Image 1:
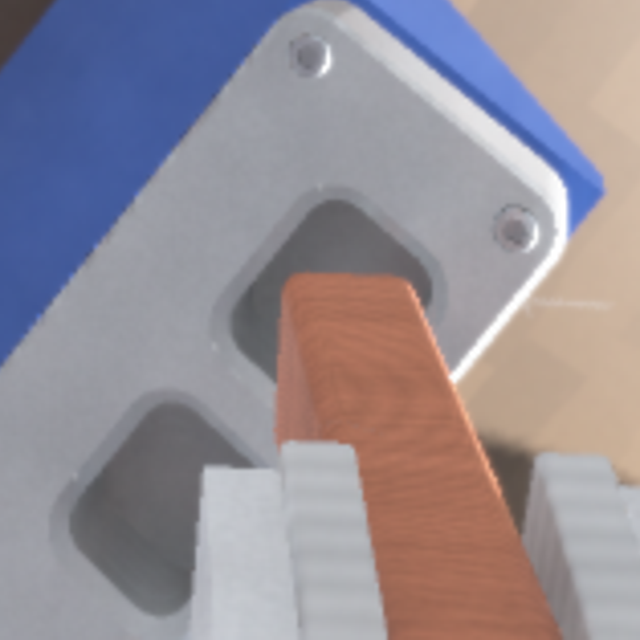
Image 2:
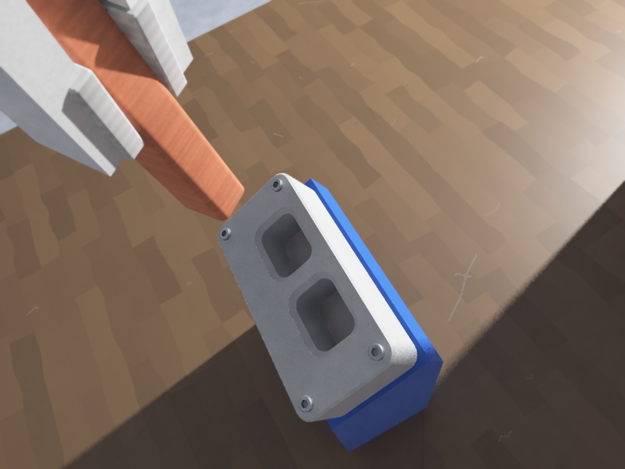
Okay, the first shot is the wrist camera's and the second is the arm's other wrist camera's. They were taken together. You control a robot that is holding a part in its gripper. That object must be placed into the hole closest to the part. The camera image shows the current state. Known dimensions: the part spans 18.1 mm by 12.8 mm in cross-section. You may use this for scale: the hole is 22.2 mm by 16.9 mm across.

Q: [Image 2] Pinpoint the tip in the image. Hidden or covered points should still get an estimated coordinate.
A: [214, 197]
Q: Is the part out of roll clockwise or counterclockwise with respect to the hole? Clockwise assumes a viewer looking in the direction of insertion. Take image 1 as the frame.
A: Counterclockwise
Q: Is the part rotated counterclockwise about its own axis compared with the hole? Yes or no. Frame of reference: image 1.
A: Yes
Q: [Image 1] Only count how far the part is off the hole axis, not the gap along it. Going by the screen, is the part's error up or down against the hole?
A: The error is up on the screen.
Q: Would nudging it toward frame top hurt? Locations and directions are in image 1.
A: Yes
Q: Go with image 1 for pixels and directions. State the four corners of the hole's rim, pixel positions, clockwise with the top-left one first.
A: [329, 186], [446, 288], [325, 436], [211, 332]
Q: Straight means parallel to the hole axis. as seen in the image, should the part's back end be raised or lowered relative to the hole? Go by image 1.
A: it should be raised.
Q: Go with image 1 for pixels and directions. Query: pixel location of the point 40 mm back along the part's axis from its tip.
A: [419, 605]
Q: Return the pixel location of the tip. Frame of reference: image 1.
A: [343, 363]
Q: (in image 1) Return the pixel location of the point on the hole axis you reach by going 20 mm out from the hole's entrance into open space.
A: [303, 353]
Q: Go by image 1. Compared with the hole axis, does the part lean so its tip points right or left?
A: Left
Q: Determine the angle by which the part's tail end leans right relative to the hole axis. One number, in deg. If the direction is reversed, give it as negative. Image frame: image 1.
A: 14
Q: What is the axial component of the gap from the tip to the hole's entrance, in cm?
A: 3.53 cm
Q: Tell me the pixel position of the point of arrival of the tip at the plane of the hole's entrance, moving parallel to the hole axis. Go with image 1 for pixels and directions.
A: [379, 286]
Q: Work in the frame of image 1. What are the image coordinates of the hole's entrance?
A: [327, 310]
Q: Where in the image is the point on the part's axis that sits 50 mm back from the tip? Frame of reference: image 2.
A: [108, 81]
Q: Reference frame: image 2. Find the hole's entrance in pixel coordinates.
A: [282, 243]
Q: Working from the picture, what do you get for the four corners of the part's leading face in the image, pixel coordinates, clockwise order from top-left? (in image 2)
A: [203, 175], [245, 188], [226, 221], [183, 205]
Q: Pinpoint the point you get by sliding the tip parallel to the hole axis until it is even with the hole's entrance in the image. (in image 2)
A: [280, 226]
